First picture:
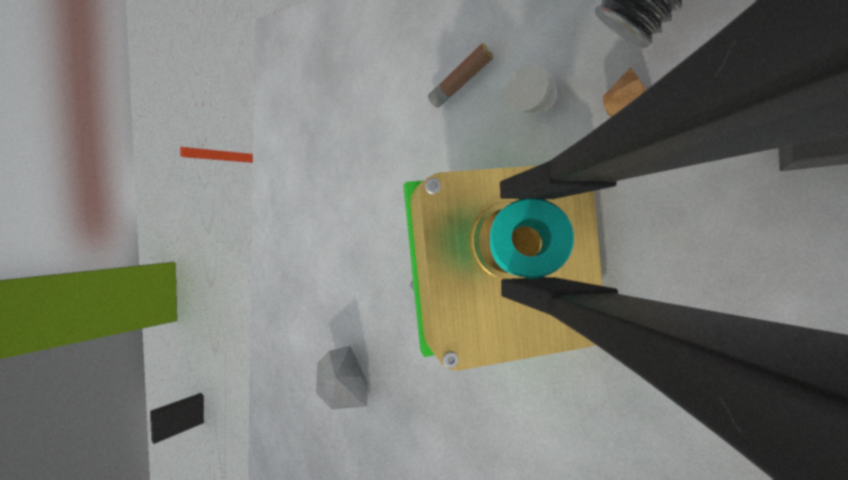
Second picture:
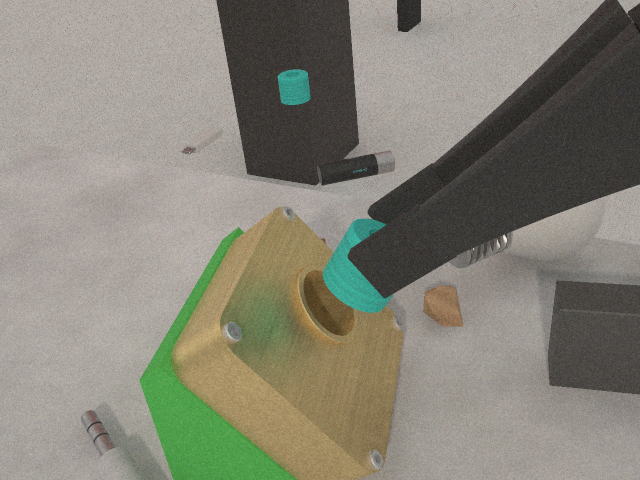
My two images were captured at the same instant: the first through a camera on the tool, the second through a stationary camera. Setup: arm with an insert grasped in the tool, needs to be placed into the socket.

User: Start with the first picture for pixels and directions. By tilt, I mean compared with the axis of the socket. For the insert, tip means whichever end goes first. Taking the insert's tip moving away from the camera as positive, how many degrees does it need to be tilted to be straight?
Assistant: -21°
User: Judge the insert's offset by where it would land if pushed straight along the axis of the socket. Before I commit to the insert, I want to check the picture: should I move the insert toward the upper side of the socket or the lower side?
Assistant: Move it toward the upper side in the picture.
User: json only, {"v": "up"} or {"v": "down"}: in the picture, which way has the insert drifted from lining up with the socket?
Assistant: {"v": "down"}
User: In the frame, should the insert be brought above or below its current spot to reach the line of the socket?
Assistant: Above
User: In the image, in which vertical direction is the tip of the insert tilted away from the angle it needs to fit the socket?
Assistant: Down
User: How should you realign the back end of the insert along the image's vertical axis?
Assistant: Tilt it down
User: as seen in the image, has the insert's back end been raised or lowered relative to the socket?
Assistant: it's been raised.
